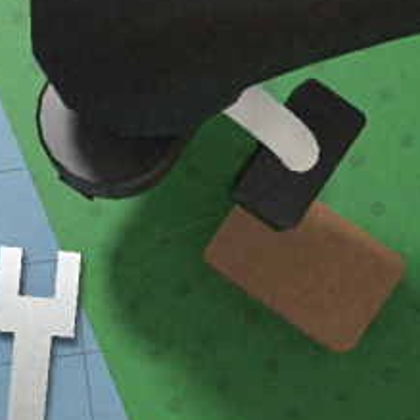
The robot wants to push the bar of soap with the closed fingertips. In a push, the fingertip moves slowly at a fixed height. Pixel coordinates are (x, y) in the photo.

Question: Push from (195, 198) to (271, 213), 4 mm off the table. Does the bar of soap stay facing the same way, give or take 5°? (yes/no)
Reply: no
